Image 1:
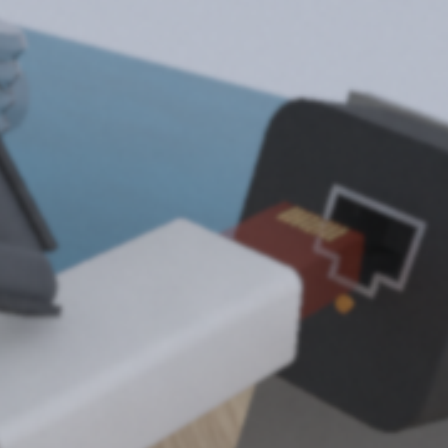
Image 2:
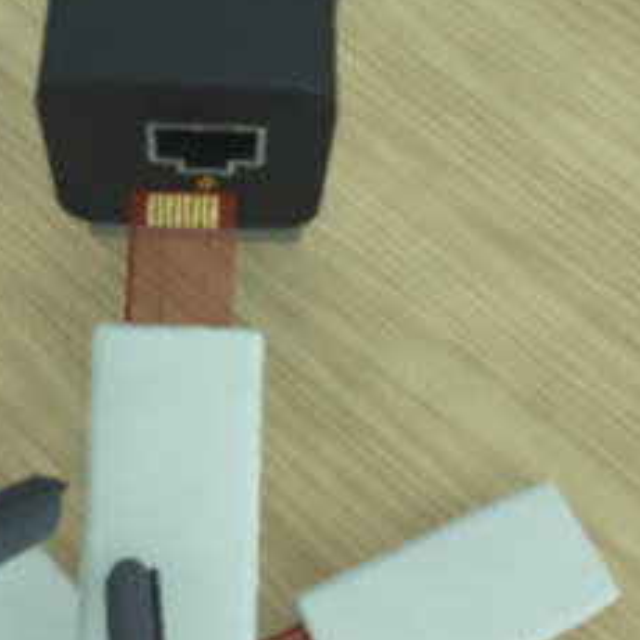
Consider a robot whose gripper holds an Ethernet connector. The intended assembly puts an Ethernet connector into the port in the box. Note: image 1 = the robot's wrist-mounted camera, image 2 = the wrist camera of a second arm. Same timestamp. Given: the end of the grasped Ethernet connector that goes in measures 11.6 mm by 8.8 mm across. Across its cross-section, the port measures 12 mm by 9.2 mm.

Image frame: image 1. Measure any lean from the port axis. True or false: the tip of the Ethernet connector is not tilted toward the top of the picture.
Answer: False
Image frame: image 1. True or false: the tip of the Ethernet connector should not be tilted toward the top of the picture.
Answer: True
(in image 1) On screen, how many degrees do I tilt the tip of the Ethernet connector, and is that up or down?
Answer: 18°, down
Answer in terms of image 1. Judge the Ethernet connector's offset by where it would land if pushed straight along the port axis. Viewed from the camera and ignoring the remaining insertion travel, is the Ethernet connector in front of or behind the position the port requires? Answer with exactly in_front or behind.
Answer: behind
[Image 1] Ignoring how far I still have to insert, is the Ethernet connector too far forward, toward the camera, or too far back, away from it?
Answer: It's too far back.
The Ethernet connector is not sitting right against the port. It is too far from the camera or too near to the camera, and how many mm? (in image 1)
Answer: Too far from the camera, by 2.6 mm.
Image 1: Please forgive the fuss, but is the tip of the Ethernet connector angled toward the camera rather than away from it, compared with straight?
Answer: Yes
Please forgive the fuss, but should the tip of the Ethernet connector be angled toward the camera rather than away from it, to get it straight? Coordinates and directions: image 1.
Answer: No
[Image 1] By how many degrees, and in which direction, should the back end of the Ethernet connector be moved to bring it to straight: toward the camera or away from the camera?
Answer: 8°, toward the camera
